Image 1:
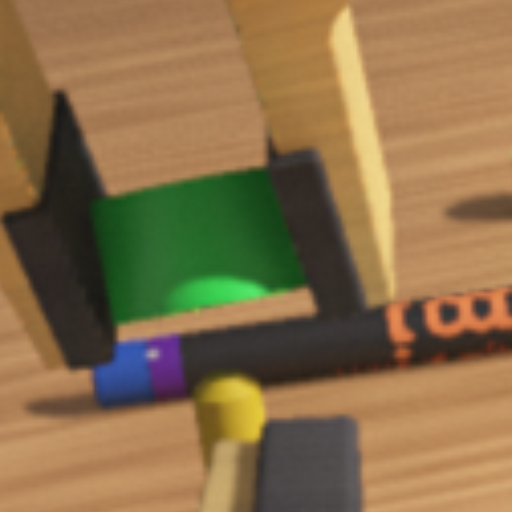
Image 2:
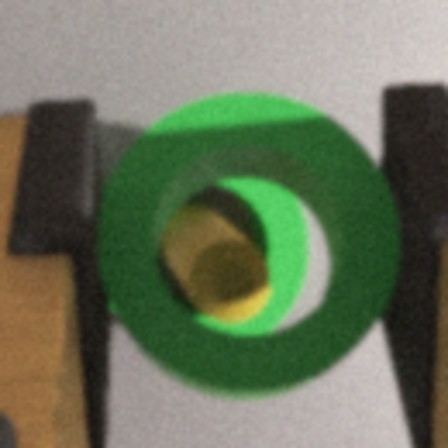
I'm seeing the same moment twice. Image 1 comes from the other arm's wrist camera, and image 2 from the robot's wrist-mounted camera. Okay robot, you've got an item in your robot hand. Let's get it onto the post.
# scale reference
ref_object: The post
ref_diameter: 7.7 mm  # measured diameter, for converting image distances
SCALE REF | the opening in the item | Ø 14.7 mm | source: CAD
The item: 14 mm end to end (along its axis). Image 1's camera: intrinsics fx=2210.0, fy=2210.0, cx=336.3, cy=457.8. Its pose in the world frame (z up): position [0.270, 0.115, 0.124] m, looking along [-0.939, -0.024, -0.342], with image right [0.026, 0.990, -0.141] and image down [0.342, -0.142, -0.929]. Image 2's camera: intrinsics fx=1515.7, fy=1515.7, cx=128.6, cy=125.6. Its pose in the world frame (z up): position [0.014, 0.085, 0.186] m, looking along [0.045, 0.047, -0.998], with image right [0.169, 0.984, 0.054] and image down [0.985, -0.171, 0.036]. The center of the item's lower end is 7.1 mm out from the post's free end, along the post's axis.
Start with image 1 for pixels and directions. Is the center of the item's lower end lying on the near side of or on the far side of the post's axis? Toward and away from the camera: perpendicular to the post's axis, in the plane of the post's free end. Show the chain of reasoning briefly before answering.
Leading end at [217, 306], post at [222, 375]
Gap along the axis ≈ 7.1 mm
Pushed straight on, it lands at [227, 367]
Its miss has a component of 7.3 px to the far side
Scale that way ≈ 2.67 px/mm
Offset = 7.3 / 2.67 = 2.7 mm
So: Far side

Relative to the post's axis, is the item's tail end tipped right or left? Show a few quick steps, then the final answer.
Leading end at [217, 306]
10 mm back along its center line: [199, 217]
If it were straight, that would be at [203, 219]
The difference has a component of 3.0 px left
At about 9.08 px/mm, that's 3.0 / 9.08 = 0.3 mm
Its tail end leans asin(0.3 / 10) = 2° that way, so its leading end points right
So: Left

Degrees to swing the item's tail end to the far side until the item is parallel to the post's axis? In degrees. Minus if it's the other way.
-16
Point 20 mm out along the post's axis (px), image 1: [193, 200]
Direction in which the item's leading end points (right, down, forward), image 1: [0.19, 0.98, 0.07]
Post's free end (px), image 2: [232, 283]
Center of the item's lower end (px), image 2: [242, 262]
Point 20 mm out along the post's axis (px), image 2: [264, 320]
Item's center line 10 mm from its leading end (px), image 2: [246, 245]
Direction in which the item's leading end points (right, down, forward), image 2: [0.04, 0.22, 0.97]
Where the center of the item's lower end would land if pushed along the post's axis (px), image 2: [232, 252]
